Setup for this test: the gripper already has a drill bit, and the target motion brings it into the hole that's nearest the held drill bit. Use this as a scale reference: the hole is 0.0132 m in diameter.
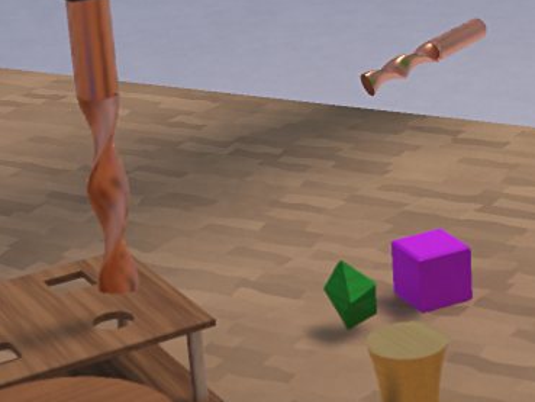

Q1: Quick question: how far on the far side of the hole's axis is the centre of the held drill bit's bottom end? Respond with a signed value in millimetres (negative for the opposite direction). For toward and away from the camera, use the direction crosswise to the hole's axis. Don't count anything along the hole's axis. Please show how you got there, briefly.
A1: Leading end at (119, 289), hole at (113, 320)
Gap along the axis ≈ 9.7 mm
Pushed straight in, it lands at (122, 317)
Its miss has a component of 1.8 px away from the camera
Scale that way ≈ 1.32 px/mm
Offset = 1.8 / 1.32 = 1.4 mm
So: +1.4

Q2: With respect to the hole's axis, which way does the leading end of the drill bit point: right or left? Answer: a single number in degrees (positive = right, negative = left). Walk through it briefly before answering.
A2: Leading end at (119, 289)
50 mm back along its center line: (102, 141)
If it were straight, that would be at (100, 139)
The difference has a component of 2.2 px right
At about 3.34 px/mm, that's 2.2 / 3.34 = 0.7 mm
Its top leans asin(0.7 / 50) = 1° that way, so its leading end points left
So: -1

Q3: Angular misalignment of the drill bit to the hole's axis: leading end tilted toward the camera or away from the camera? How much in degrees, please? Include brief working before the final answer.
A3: Leading end at (119, 289)
50 mm back along its center line: (102, 141)
If it were straight, that would be at (100, 139)
The difference has a component of 2.3 px toward the camera
At about 1.03 px/mm, that's 2.3 / 1.03 = 2.2 mm
Its top leans asin(2.2 / 50) = 3° that way, so its leading end points away from the camera
So: away, 3°
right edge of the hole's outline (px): (134, 317)
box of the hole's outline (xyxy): [92, 311, 134, 329]
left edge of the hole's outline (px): (92, 323)
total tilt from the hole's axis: 3°
